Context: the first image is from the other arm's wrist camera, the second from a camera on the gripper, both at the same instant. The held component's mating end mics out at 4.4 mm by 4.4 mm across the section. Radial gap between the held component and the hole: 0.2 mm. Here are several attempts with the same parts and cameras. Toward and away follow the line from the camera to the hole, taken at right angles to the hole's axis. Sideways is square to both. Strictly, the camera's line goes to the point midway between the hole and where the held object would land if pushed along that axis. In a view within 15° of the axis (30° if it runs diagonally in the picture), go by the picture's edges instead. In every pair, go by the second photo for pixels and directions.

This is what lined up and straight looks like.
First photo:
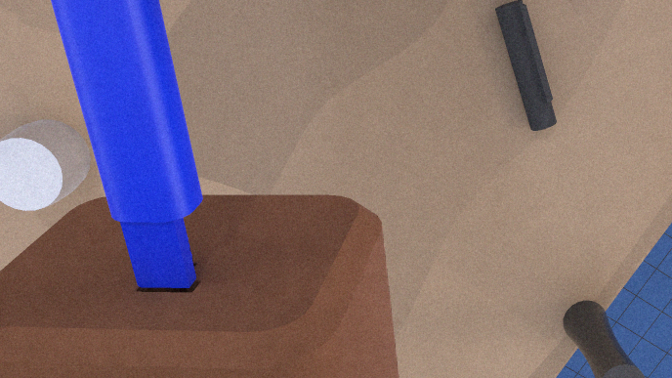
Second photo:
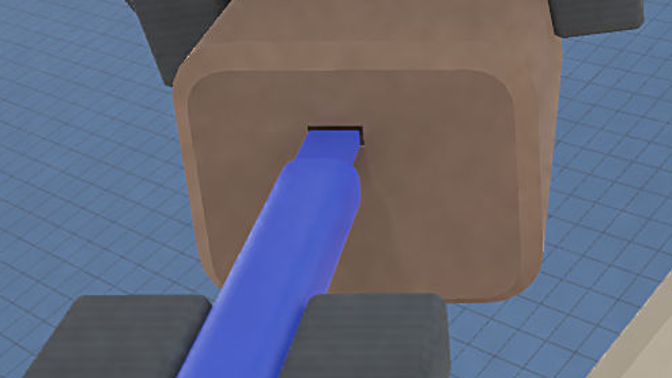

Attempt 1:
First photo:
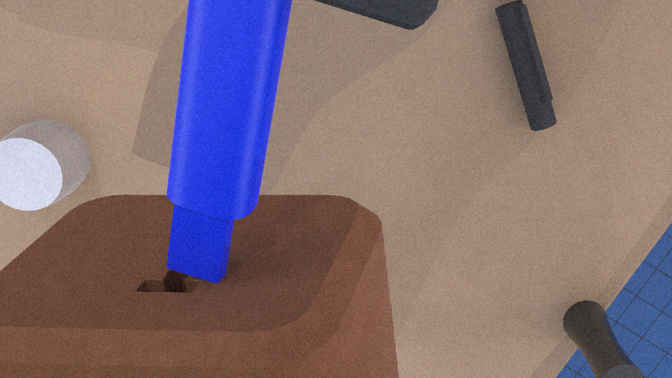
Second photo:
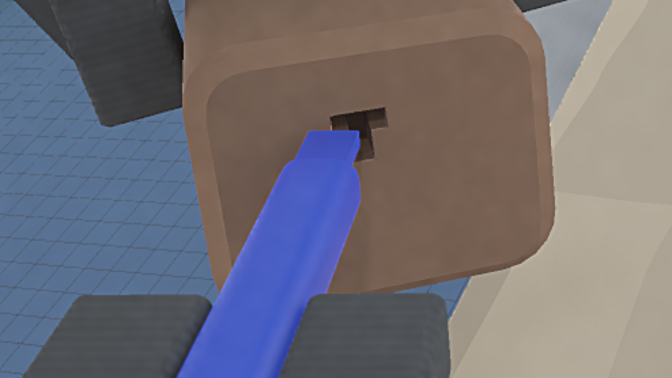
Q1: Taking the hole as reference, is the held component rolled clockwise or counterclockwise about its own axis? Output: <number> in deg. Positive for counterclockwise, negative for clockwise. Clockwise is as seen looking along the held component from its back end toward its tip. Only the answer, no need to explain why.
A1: -2

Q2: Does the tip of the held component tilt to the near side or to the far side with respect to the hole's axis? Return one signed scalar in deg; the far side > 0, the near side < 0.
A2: 0

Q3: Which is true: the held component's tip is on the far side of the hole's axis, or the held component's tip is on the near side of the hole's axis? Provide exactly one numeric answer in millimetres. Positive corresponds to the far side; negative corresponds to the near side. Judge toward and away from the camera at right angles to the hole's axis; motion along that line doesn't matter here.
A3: +0.4
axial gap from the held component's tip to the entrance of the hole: 0.8 mm
